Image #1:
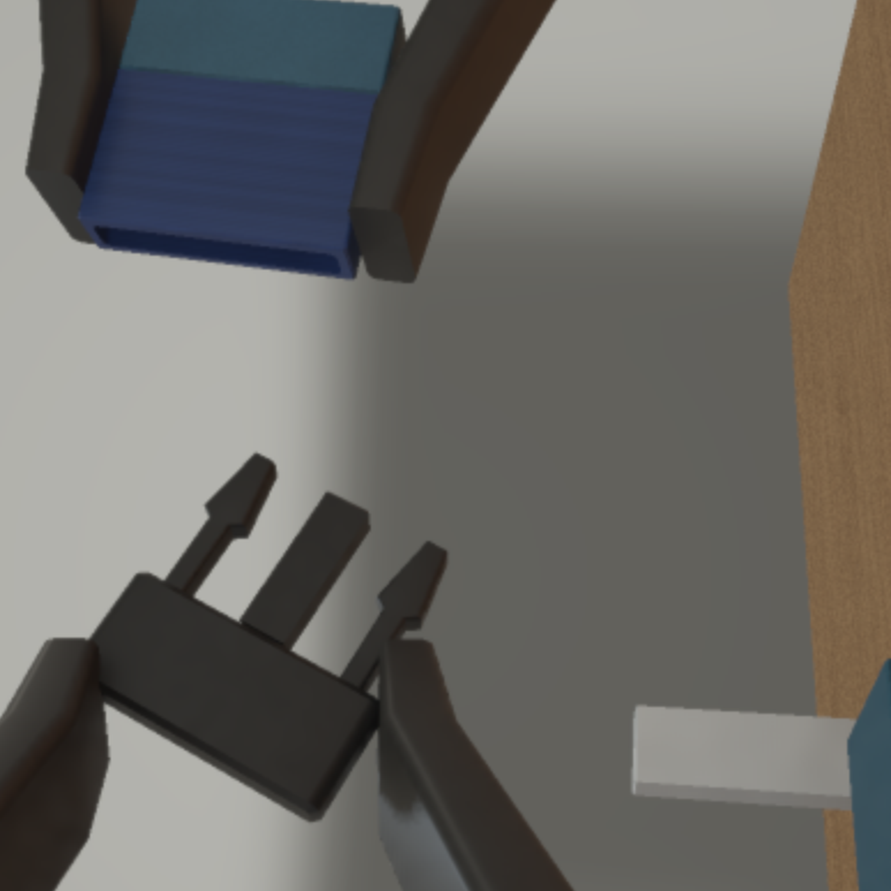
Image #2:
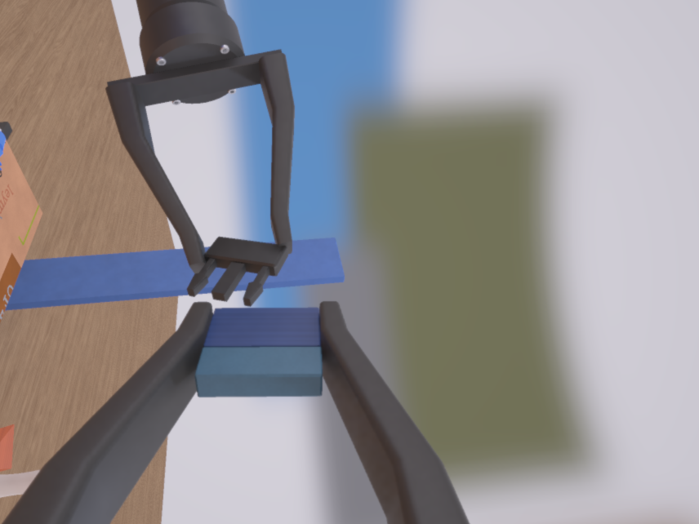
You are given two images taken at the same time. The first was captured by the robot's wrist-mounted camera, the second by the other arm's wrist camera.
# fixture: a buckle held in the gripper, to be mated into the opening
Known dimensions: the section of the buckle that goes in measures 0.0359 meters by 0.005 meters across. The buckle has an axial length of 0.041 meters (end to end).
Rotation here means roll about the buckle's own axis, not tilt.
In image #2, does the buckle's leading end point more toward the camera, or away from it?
Toward
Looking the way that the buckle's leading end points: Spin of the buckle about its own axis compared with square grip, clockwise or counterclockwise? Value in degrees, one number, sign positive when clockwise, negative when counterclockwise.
-4
